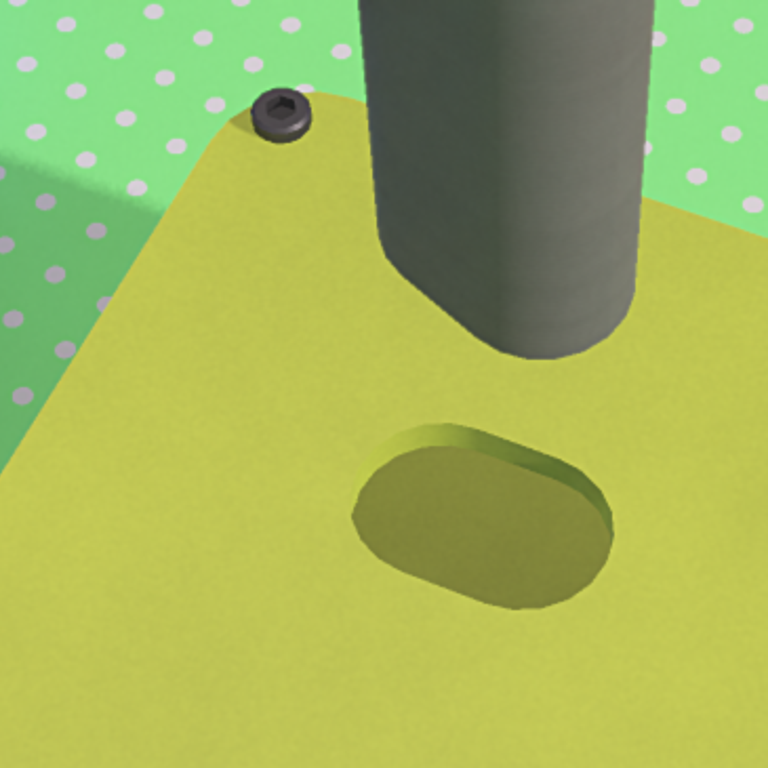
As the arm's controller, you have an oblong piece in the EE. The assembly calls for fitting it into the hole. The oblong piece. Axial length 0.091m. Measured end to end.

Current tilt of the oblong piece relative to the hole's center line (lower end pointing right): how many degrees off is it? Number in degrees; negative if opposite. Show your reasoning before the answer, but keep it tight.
Lower end at [505, 263]
20 mm back along its center line: [503, 82]
If it were straight, that would be at [509, 79]
The difference has a component of 6.0 px left
At about 14.51 px/mm, that's 6.0 / 14.51 = 0.4 mm
Its rear end leans asin(0.4 / 20) = 1° that way, so its lower end points right
Final answer: 1

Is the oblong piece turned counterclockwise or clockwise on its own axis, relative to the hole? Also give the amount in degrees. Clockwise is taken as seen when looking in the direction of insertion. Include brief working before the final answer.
Across its lower end, its midline runs from [450, 307] to [559, 220]
Matched to the hole, that would run from [474, 320] to [535, 207]
So it's rolled about 22° clockwise
Final answer: Clockwise, 22°

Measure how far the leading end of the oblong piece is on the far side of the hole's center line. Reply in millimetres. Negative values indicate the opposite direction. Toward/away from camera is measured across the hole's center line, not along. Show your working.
Lower end at [505, 263], hole at [481, 514]
Gap along the axis ≈ 39.6 mm
Pushed straight in, it lands at [499, 537]
Its miss has a component of 22.7 px closer to the camera
Scale that way ≈ 9.25 px/mm
Offset = 22.7 / 9.25 = 2.5 mm
Final answer: -2.5
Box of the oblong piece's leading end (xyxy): [395, 175, 616, 354]
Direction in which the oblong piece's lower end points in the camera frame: [0.04, 0.44, 0.90]
